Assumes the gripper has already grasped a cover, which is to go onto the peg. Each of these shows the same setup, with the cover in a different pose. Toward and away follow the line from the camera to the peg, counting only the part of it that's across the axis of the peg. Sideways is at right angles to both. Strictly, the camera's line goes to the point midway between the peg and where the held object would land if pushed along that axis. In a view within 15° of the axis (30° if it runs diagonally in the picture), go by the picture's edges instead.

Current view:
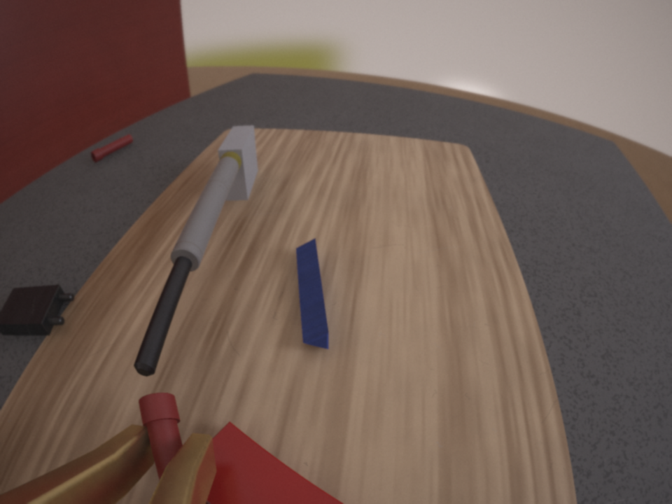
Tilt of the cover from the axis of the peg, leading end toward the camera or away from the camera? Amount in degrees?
toward, 3°
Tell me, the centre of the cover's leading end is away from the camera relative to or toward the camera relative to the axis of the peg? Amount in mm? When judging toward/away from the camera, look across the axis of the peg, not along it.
away, 2.0 mm
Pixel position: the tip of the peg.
(143, 372)
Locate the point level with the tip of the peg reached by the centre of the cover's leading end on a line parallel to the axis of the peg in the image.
(161, 382)

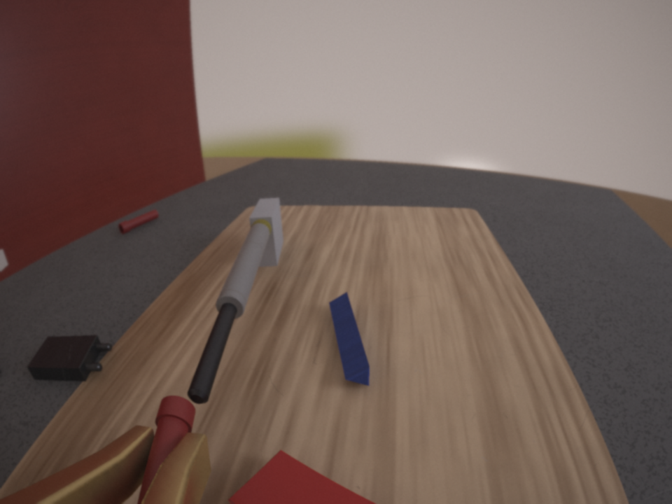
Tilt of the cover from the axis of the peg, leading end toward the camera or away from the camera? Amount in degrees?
away, 2°
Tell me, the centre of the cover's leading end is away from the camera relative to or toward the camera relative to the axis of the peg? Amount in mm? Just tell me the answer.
away, 5.7 mm
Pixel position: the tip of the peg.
(196, 399)
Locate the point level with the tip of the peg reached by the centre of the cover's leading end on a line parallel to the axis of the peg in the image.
(179, 402)

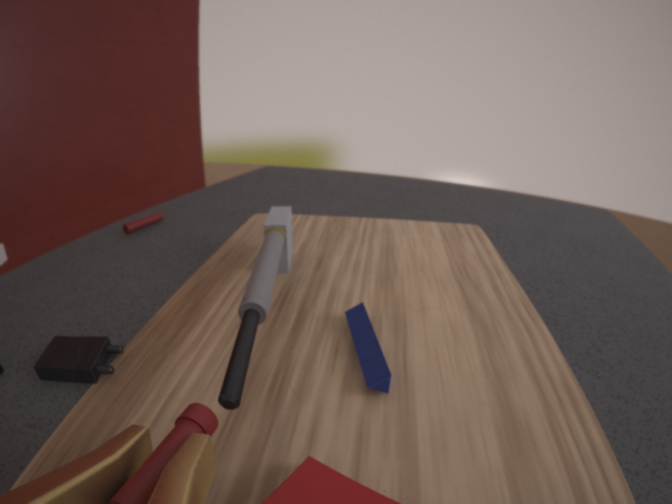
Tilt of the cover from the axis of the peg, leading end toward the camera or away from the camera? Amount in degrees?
away, 7°
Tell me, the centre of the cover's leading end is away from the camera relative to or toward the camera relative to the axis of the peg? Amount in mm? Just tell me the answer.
away, 8.8 mm
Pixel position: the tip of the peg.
(228, 405)
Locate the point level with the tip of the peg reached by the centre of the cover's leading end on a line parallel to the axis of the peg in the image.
(203, 413)

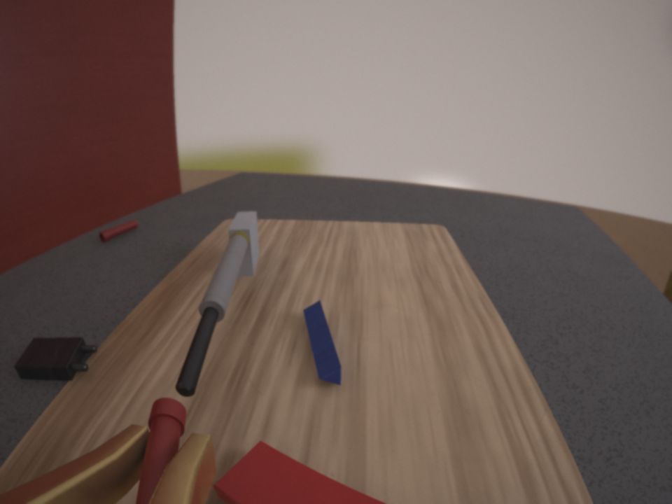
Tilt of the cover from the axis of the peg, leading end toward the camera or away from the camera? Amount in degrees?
away, 9°
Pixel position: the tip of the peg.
(184, 392)
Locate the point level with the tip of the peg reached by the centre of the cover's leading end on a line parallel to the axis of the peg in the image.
(175, 392)

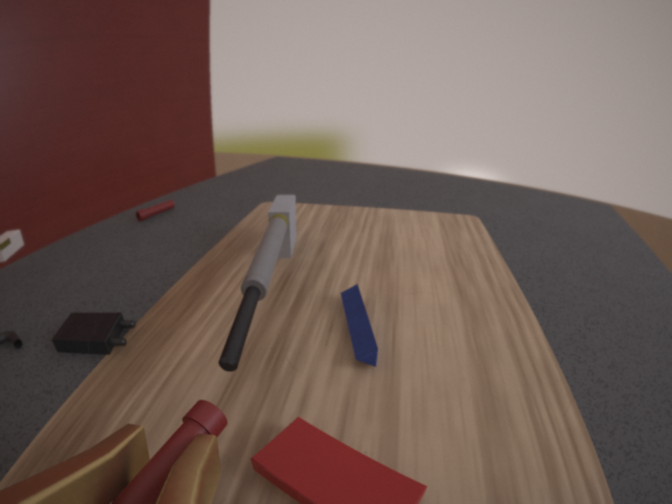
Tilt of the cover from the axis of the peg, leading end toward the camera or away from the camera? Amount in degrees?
toward, 9°
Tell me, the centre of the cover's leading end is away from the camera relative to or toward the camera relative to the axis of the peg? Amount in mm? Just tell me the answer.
0.0 mm
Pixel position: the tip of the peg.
(227, 367)
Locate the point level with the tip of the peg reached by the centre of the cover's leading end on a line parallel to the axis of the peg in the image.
(227, 367)

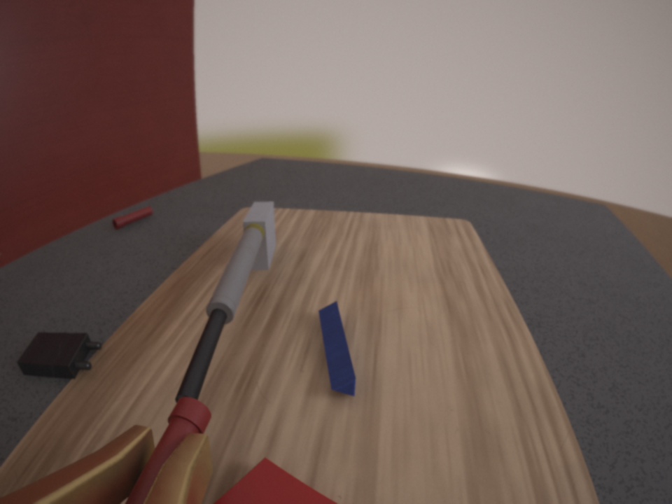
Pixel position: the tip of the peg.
(184, 405)
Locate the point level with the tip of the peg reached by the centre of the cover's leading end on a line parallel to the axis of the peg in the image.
(195, 406)

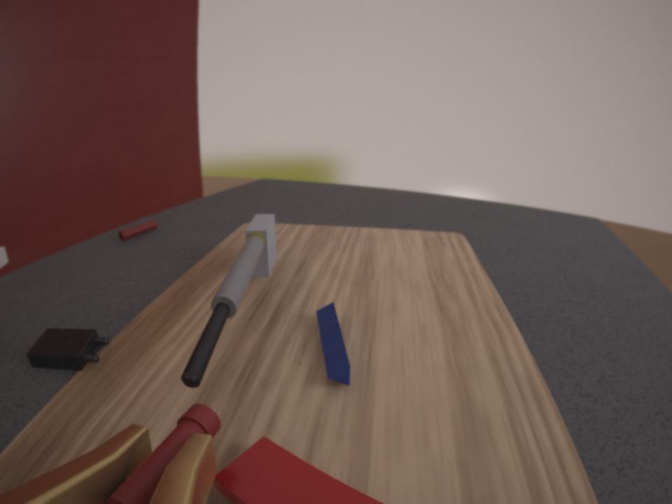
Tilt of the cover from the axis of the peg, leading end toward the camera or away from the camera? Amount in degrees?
away, 4°
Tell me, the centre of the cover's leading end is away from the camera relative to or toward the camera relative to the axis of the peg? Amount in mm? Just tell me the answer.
away, 0.3 mm
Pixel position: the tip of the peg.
(189, 383)
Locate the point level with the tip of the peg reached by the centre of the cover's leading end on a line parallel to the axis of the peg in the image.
(213, 393)
